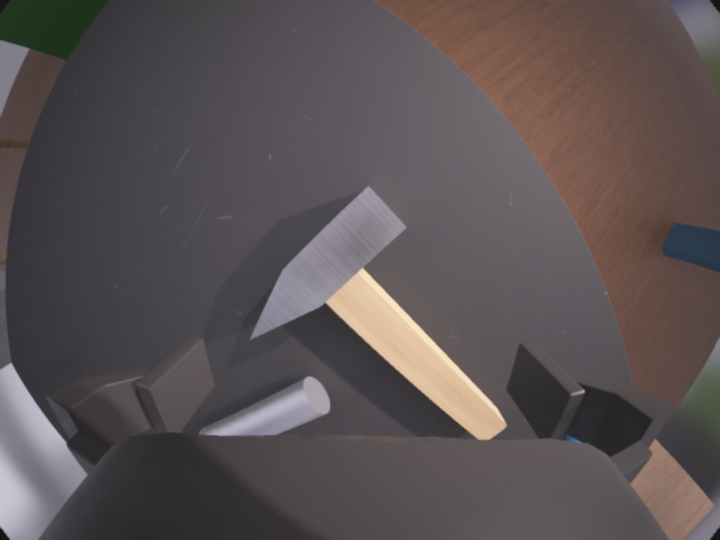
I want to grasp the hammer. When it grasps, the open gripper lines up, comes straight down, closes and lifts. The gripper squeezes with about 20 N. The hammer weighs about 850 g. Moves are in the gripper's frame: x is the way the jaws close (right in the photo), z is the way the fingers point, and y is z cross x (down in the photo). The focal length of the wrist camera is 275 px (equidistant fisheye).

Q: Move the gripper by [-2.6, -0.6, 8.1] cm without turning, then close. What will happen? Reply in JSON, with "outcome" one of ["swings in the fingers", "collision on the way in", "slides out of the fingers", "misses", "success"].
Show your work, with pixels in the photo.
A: Open fingertips: [237, 279] and [405, 282]
Their height above the table: 3.8 cm
Way in: clear.
Between the pads: nothing. They close 0.6 cm short of it.
Answer: {"outcome": "misses"}

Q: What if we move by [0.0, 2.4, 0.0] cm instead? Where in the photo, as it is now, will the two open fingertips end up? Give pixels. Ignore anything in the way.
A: [225, 416] and [494, 420]

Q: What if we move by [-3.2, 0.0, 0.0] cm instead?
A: [144, 350] and [420, 375]

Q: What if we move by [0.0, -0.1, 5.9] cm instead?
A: [265, 302] and [458, 305]

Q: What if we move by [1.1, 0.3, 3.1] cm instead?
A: [267, 333] and [499, 333]

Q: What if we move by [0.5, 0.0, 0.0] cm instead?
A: [222, 365] and [524, 366]

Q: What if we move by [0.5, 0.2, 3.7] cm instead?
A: [260, 325] and [484, 327]

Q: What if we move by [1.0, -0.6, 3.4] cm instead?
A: [265, 310] and [498, 312]

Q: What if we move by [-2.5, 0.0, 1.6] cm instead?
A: [178, 335] and [431, 349]
